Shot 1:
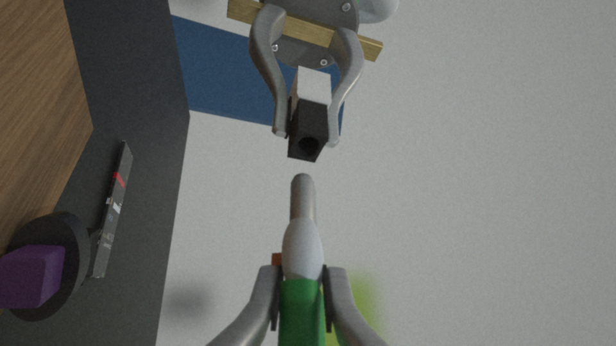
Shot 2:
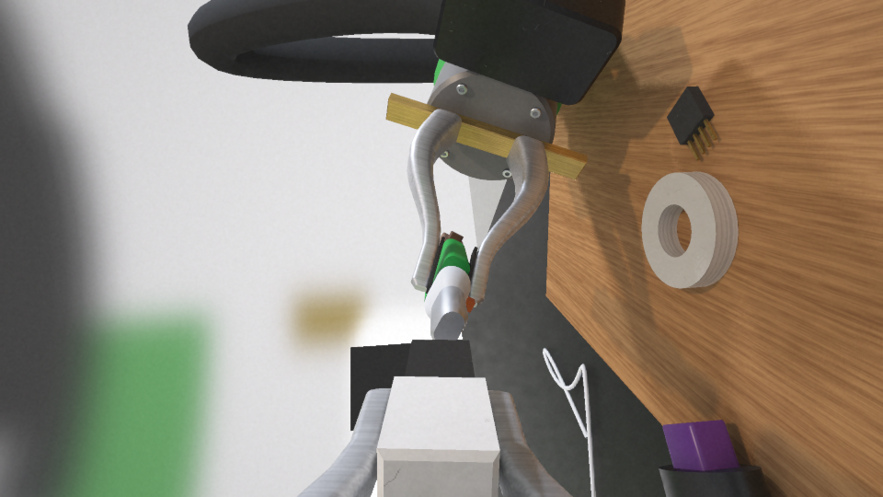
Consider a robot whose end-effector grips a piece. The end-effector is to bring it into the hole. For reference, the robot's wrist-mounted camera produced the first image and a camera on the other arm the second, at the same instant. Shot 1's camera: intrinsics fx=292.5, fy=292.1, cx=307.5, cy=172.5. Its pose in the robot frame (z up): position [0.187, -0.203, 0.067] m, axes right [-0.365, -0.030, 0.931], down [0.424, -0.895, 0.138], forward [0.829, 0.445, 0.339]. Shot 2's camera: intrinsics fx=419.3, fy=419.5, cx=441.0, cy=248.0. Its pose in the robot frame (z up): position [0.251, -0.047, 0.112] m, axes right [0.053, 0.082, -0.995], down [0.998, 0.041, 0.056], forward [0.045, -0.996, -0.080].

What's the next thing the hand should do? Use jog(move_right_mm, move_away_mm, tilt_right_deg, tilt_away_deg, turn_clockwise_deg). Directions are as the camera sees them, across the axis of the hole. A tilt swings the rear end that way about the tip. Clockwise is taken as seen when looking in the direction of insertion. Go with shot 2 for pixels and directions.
jog(-2.4, 3.7, 0, 2, 26)
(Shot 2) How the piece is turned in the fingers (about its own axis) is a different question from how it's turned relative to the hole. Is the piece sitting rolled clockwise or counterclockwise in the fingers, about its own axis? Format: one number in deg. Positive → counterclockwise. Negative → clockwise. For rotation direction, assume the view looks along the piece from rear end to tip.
10
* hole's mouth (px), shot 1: [307, 148]
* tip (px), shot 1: [303, 181]
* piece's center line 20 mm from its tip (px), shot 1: [303, 231]
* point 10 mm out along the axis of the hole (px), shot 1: [306, 167]
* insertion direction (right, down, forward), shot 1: [0.01, -0.82, 0.58]
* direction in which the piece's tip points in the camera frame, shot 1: [-0.01, -0.79, 0.61]
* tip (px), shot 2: [449, 328]
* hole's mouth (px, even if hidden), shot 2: [439, 376]
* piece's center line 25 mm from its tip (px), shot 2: [447, 298]
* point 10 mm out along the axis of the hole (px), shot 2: [440, 357]
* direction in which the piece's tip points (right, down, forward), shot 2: [0.00, 0.22, -0.98]
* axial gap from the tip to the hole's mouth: 20 mm
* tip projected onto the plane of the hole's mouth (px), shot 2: [450, 360]
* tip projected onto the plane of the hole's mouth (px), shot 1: [304, 141]
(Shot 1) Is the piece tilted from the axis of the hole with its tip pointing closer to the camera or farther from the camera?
farther
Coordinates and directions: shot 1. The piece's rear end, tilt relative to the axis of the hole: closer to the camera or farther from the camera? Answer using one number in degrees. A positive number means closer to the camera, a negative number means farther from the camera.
2
